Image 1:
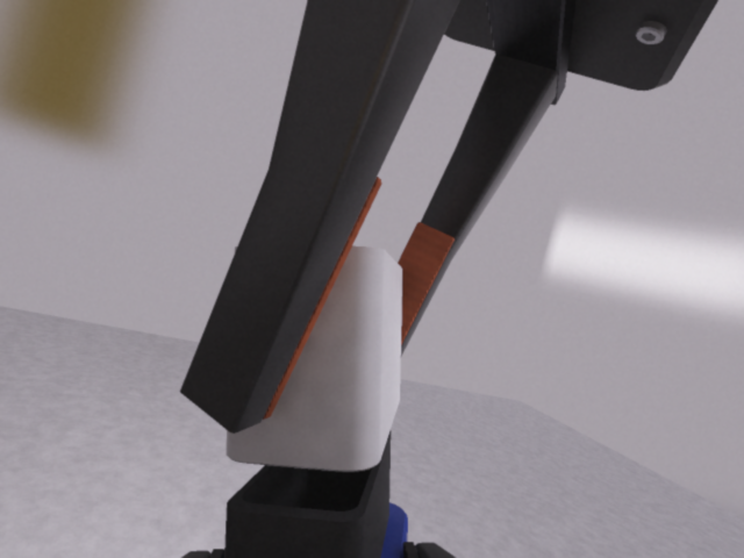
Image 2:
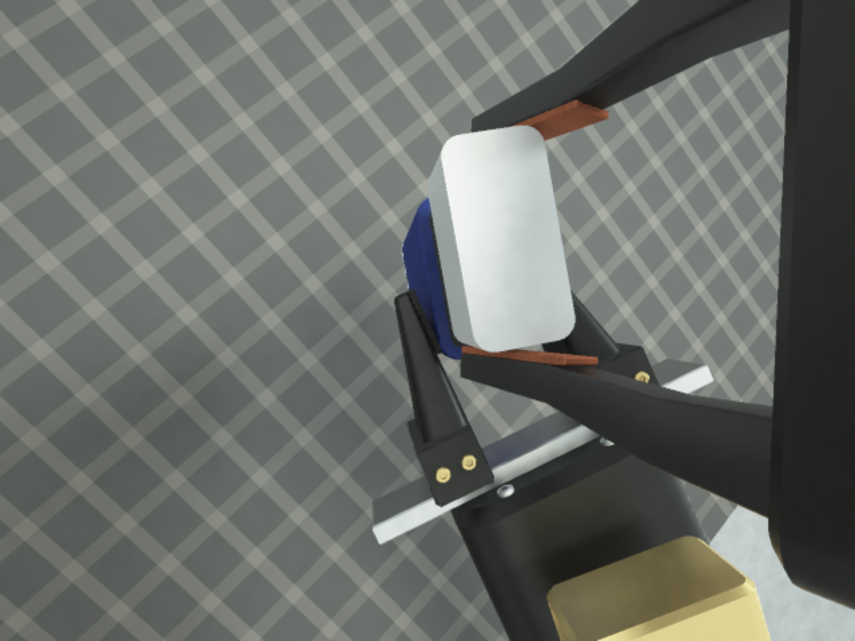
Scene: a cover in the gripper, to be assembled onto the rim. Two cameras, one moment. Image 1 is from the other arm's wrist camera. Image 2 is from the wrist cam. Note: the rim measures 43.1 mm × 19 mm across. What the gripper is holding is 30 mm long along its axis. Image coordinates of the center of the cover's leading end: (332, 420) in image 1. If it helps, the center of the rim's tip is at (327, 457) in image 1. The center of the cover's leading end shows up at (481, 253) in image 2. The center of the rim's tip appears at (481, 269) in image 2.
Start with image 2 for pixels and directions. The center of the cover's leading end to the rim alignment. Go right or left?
Right
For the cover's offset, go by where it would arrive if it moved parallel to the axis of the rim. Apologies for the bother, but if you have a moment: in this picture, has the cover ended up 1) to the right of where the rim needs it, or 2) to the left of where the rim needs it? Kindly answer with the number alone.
2
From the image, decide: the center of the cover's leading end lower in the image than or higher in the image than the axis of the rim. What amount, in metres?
Higher, 0.0038 m
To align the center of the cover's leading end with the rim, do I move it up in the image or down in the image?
Down
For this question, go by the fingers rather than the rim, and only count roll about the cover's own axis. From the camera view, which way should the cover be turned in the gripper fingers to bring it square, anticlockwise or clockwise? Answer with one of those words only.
clockwise
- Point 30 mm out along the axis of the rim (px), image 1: (332, 288)
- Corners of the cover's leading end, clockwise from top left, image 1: (213, 461), (308, 391), (401, 396), (376, 475)
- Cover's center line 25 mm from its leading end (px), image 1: (335, 287)
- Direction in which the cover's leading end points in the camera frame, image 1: [-0.02, 1.00, -0.06]
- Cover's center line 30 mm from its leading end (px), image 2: (509, 238)
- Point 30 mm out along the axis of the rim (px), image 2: (507, 258)
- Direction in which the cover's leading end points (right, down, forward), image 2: [-0.09, -0.01, 1.00]
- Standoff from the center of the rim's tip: 0.0054 m
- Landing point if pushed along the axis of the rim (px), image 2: (477, 255)
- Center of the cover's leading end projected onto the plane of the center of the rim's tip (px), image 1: (331, 450)
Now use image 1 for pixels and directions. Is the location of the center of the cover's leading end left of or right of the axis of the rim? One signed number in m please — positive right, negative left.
0.0006
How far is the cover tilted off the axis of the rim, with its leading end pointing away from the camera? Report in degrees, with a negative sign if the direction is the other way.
0
